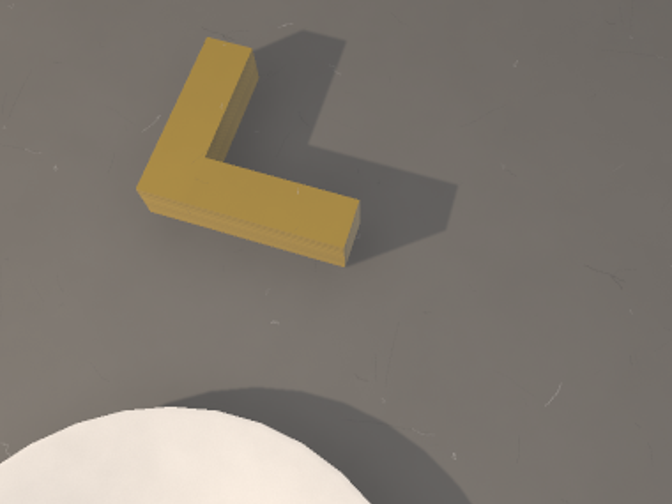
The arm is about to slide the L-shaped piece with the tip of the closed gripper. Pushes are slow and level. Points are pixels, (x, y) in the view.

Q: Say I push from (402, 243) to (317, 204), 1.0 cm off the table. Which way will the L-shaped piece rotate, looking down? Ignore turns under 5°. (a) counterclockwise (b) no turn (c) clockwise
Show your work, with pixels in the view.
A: In the view, it goes mostly left.
The center of mass is at (235, 166). Projected to the push's height, it's at (236, 171).
The push's line passes through the center of mass.
Pushing left, through the center of mass, slides it with almost no turn.
Answer: b
